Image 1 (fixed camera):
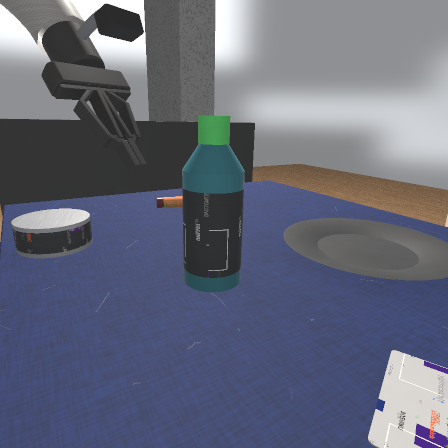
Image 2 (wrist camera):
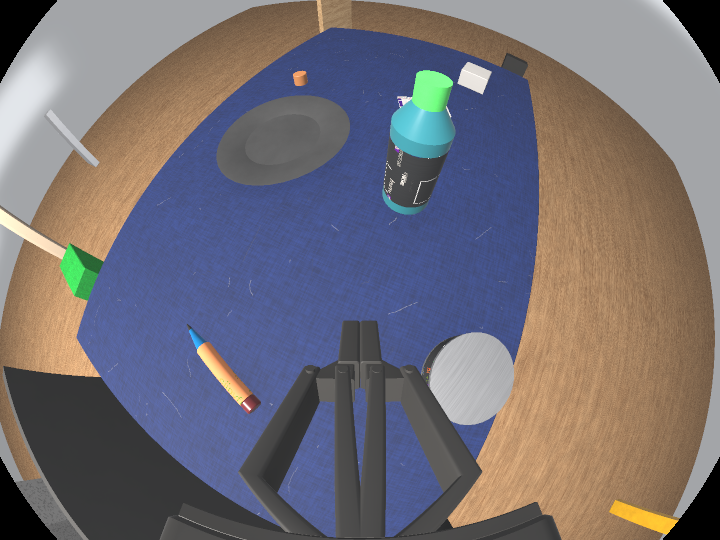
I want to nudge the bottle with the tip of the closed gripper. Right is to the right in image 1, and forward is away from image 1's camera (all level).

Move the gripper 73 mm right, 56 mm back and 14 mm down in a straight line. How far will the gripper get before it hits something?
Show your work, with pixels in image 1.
Path of the gripper's tip: (137, 168) to (187, 189)
Height above the table: 88 mm to 73 mm
Nothing is in the way.
Answer: All the way
